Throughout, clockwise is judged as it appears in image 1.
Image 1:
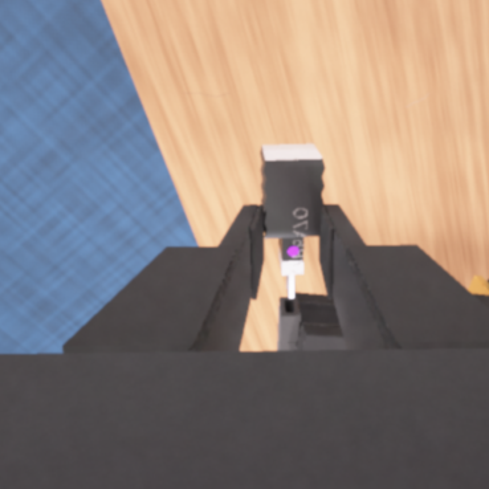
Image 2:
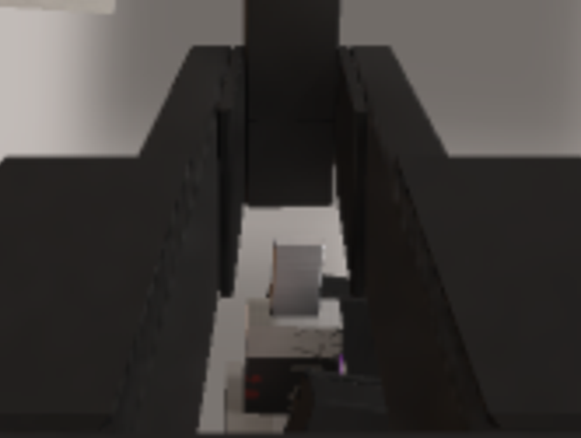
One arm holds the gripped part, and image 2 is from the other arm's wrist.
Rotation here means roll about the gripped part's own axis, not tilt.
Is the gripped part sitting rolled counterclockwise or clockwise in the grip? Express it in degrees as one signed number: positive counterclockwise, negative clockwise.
+7

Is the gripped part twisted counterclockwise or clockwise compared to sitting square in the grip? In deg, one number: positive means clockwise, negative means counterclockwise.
-7
